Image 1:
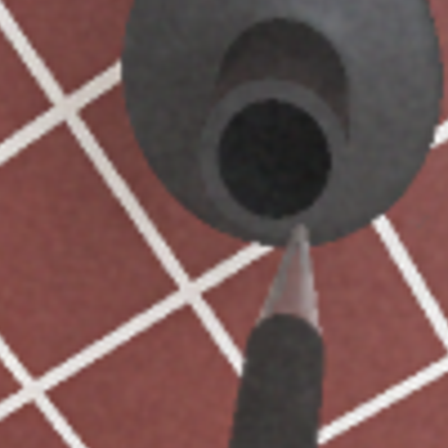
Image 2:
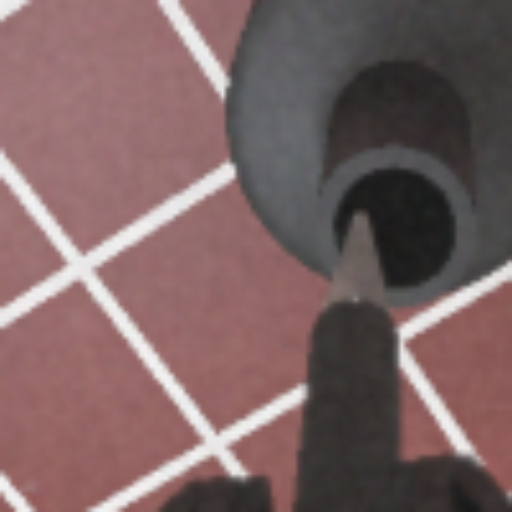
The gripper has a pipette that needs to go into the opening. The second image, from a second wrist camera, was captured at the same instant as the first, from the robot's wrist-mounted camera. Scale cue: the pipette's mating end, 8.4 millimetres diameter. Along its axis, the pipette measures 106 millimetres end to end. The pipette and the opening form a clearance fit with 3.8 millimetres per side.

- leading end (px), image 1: (300, 230)
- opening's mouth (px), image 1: (274, 160)
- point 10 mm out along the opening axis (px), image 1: (271, 180)
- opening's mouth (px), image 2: (395, 230)
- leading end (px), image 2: (360, 219)
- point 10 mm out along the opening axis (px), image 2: (393, 257)
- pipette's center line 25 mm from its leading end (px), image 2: (357, 289)
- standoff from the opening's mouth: 12.7 mm
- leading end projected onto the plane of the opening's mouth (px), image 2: (364, 185)
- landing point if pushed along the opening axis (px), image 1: (302, 202)

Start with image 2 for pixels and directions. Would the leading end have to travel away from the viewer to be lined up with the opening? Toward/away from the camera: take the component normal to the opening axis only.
yes

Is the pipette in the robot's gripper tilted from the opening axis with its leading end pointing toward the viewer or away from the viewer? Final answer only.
away

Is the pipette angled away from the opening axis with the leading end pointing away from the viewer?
yes
